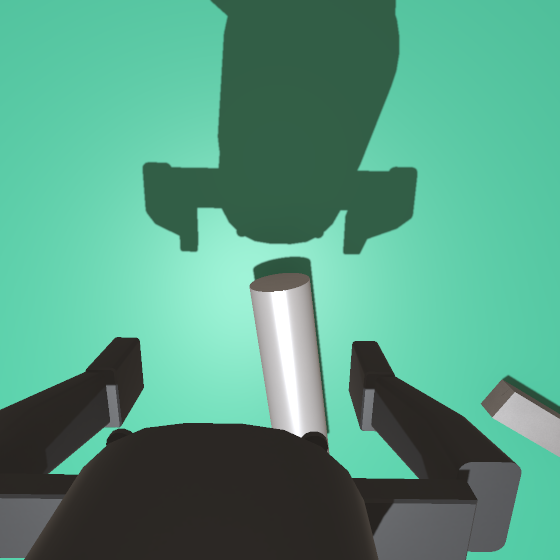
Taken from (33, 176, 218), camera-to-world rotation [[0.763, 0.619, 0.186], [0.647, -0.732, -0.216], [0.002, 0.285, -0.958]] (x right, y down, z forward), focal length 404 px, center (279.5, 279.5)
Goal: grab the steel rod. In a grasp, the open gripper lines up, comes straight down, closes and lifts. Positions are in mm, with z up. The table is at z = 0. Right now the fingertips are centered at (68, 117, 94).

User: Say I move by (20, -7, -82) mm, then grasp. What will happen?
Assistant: It swings in the fingers, since they grip too far from its center of mass.

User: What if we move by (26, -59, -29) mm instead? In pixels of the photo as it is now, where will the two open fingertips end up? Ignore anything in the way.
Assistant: (135, 455) and (292, 457)

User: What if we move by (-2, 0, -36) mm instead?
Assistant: (166, 320) and (332, 322)

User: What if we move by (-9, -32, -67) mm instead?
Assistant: (135, 333) and (273, 335)
